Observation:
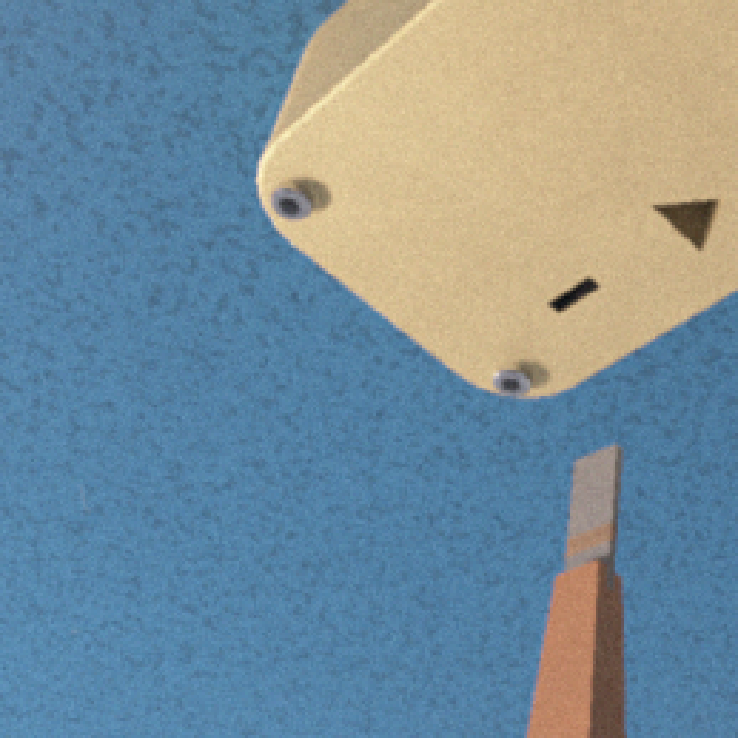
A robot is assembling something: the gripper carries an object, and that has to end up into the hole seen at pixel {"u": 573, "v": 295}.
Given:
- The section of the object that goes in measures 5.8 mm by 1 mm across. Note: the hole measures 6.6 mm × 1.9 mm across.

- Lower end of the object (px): (598, 454)
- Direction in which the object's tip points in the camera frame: [0.07, -0.89, 0.45]
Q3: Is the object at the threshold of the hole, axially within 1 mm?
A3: No
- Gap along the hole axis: 17 mm
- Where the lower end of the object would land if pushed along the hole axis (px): (622, 335)
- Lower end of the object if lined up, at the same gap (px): (546, 414)
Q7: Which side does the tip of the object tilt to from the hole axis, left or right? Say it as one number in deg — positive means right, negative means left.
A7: -6
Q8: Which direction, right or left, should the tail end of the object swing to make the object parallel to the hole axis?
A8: Left
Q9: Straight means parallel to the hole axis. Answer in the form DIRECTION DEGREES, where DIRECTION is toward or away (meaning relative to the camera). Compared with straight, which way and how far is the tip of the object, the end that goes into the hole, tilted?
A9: toward 5
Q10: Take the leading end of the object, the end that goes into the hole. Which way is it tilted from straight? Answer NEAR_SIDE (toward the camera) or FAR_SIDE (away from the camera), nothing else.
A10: NEAR_SIDE
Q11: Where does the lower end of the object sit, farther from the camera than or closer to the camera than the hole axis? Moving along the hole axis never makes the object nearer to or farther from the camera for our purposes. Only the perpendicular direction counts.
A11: Farther
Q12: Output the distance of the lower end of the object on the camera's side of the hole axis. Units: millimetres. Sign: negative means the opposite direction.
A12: -4
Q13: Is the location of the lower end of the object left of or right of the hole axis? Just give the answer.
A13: Right
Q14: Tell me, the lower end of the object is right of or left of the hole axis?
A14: Right
